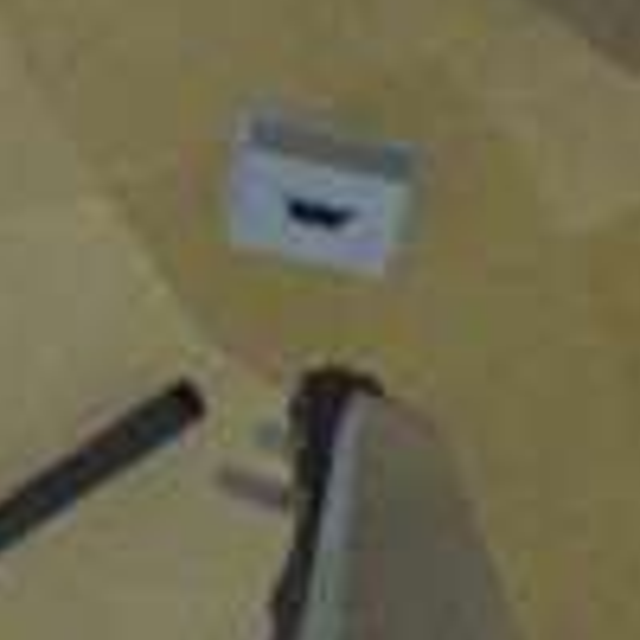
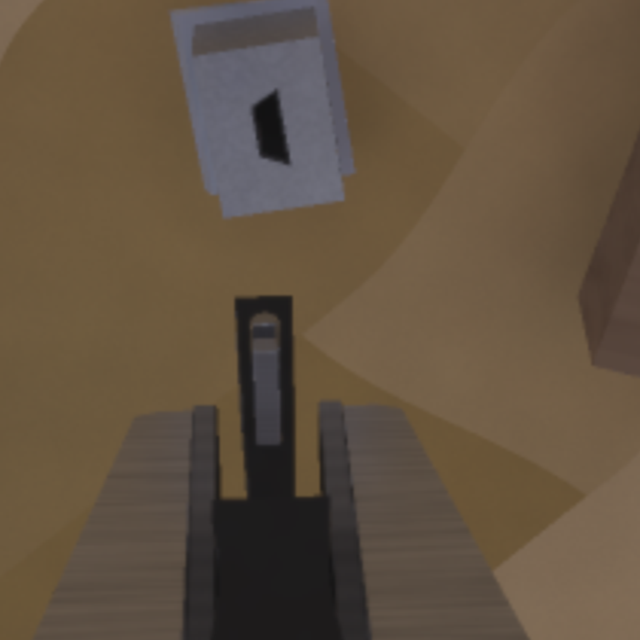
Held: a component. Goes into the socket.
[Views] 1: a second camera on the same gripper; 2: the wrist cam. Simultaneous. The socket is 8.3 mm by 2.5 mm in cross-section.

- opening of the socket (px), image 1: (316, 214)
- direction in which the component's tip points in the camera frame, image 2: [0.01, -0.39, 0.92]

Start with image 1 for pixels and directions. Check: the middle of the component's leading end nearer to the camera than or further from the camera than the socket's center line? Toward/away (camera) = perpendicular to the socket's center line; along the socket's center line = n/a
further

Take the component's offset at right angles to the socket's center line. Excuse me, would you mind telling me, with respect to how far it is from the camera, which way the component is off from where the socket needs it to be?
Too far from the camera
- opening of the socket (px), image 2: (269, 129)
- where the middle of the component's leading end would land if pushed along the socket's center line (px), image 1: (353, 238)

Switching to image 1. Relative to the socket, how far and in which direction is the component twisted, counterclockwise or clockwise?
It's twisted 7° clockwise.

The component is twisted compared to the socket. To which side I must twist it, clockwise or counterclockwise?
Counterclockwise
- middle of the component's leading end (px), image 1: (349, 374)
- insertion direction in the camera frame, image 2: [0.01, -0.39, 0.92]
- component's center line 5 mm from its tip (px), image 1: (348, 402)
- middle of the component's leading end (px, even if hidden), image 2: (264, 318)
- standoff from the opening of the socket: 28.4 mm

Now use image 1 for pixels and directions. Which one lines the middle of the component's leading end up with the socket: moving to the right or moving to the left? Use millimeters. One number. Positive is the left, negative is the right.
+4.7

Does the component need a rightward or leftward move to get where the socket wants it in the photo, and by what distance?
Leftward, 4.7 mm
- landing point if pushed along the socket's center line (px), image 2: (258, 174)
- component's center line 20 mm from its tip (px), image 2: (269, 454)
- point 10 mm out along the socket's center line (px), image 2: (272, 173)
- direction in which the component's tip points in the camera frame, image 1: [0.00, -0.36, 0.93]
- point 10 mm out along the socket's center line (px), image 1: (313, 258)
